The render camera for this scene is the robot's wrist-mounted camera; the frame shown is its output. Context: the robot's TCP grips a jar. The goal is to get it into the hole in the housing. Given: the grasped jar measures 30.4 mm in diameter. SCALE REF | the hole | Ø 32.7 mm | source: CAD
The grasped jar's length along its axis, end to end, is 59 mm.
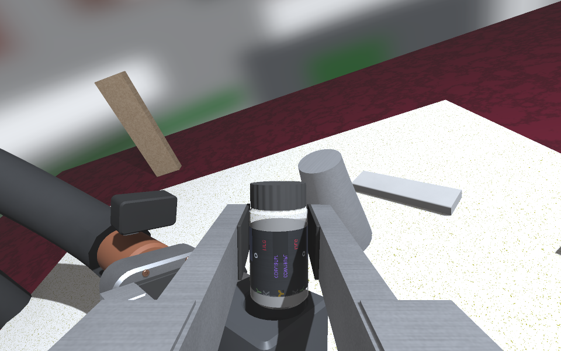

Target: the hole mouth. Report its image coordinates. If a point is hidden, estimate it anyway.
(274, 299)

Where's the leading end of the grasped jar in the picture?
(279, 295)

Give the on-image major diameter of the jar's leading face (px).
50 px

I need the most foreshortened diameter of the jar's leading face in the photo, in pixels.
25 px

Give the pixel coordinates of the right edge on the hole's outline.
(306, 299)

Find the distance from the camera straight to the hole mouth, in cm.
15.5 cm

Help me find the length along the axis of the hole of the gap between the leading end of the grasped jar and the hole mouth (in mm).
1.5 mm

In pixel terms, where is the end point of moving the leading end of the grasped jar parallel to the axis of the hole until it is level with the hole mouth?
(279, 298)

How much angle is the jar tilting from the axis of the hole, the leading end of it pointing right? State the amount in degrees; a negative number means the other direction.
1

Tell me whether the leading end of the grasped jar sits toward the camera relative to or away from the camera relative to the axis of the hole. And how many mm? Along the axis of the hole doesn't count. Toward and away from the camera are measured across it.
away, 1.3 mm

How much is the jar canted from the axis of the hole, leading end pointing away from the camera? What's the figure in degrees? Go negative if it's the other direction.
-2

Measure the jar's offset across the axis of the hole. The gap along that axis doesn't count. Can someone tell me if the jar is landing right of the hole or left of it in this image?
It's landing right of it.

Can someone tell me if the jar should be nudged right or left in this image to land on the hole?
It should be nudged left.
